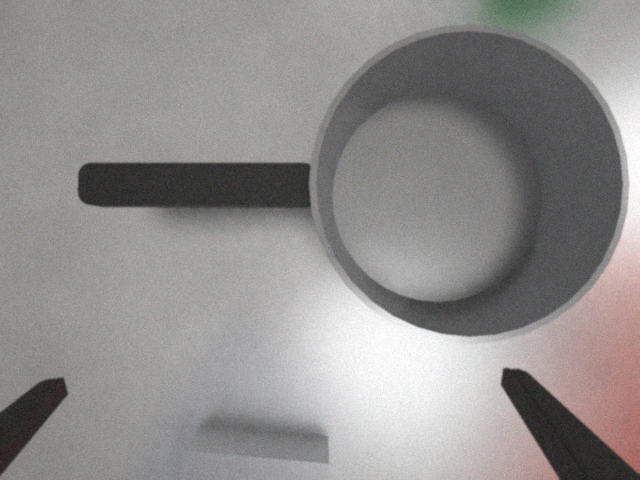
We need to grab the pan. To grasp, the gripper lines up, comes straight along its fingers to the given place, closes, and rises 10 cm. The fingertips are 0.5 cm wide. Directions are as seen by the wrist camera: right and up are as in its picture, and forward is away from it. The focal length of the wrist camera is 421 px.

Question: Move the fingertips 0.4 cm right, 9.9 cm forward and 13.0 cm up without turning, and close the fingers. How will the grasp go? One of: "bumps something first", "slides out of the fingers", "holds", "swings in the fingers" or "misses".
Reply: misses

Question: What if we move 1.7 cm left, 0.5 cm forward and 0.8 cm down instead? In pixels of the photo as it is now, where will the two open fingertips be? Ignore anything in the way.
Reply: (11, 408) and (424, 399)

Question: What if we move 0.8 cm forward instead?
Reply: (86, 374) and (487, 365)
